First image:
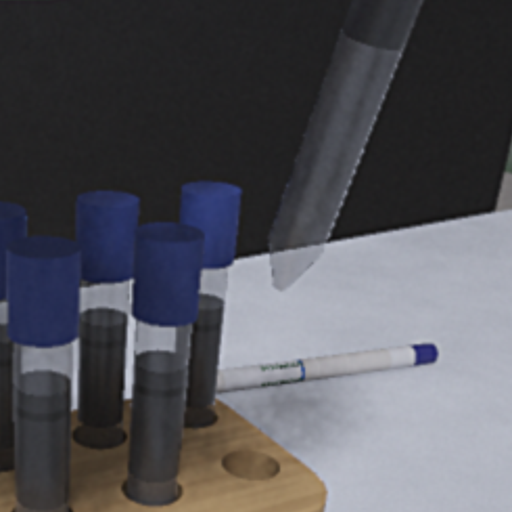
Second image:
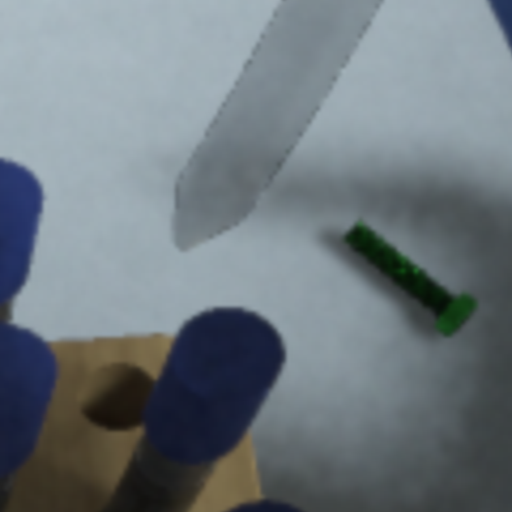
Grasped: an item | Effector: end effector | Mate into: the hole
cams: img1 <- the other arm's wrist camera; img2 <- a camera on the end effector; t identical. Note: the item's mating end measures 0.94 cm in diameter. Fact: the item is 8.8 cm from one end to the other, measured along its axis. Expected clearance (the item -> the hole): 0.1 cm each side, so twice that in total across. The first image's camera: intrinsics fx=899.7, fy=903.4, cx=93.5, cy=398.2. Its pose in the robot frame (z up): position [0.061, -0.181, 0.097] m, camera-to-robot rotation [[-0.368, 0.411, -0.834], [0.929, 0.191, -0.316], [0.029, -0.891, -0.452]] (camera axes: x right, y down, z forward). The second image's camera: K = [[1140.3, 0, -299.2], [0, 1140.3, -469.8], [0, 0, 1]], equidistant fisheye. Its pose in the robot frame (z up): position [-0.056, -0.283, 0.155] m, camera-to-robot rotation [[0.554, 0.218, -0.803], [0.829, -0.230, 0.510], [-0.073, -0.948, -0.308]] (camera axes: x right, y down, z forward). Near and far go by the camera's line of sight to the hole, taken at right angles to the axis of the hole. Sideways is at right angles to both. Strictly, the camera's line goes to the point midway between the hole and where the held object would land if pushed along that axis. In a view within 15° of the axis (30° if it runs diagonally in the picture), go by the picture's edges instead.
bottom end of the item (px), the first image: x=279, y=287
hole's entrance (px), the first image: x=250, y=464
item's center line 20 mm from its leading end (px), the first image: x=318, y=183
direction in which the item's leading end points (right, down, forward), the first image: [-0.19, 0.76, 0.62]
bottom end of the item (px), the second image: x=181, y=243
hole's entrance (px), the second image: x=119, y=396
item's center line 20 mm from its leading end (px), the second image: x=259, y=123
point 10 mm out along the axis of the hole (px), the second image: x=132, y=361
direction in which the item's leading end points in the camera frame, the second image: [-0.19, 0.94, 0.29]
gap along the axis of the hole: 37 mm
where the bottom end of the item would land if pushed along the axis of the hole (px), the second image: x=125, y=392
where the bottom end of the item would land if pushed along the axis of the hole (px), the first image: x=256, y=466
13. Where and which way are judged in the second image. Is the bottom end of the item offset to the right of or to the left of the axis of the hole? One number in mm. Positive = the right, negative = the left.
1
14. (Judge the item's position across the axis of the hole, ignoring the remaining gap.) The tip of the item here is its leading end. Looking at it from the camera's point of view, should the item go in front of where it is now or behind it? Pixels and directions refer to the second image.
front
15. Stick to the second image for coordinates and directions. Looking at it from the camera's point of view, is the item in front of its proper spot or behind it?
behind
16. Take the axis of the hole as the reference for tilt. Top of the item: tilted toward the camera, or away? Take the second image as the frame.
Away
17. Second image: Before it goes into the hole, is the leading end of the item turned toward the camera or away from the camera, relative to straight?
toward
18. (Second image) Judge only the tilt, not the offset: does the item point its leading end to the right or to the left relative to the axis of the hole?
left
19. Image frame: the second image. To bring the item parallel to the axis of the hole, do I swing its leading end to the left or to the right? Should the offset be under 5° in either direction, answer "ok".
right
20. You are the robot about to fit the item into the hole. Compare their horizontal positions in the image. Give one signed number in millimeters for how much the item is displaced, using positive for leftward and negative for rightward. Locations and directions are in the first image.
-1 mm
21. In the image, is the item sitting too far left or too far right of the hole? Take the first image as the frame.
Right
